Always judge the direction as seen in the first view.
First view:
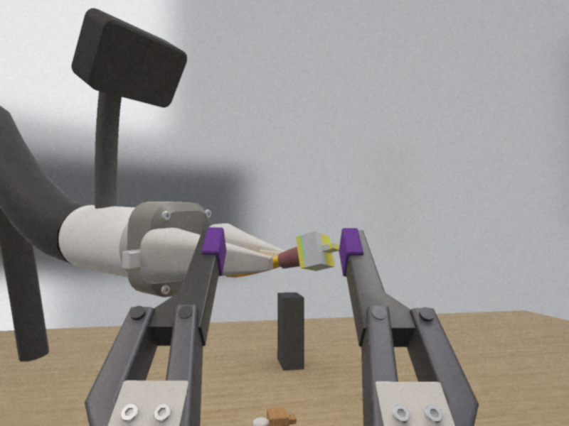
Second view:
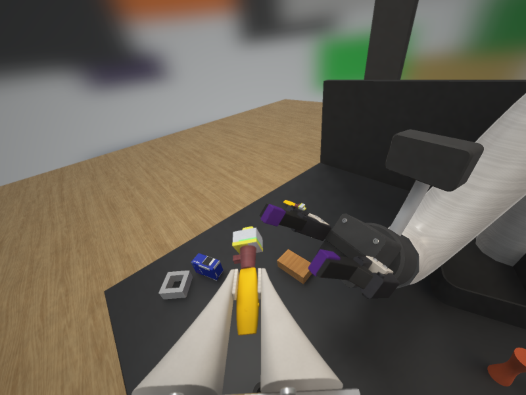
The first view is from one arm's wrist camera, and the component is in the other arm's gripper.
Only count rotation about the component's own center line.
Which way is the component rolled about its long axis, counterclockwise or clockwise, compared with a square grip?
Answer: clockwise
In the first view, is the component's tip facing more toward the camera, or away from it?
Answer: toward
